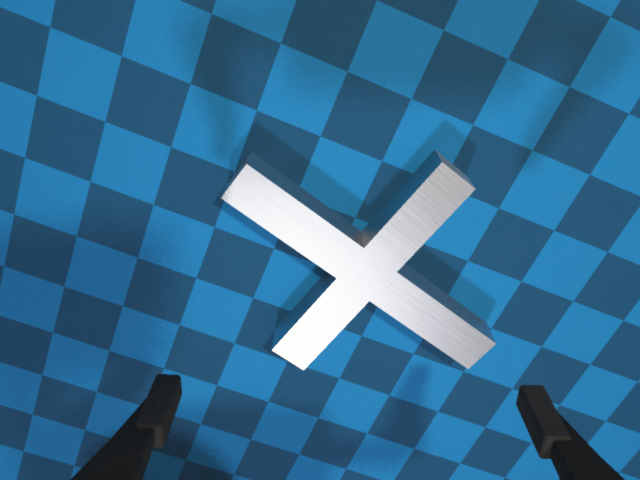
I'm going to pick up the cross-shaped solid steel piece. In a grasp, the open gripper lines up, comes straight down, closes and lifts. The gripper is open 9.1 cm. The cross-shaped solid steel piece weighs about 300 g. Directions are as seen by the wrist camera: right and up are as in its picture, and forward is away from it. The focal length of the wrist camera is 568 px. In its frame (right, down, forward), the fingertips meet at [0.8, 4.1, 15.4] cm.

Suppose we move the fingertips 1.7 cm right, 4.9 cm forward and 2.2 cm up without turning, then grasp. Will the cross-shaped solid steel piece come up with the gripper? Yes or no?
Yes

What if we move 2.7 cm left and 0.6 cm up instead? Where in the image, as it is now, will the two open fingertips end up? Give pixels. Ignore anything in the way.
[80, 361] and [416, 371]

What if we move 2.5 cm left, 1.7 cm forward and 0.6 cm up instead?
[112, 349] and [413, 358]

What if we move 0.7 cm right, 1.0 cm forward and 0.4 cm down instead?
[215, 388] and [529, 397]

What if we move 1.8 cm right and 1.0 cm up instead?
[250, 347] and [585, 357]

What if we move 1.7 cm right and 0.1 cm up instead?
[244, 382] and [579, 392]
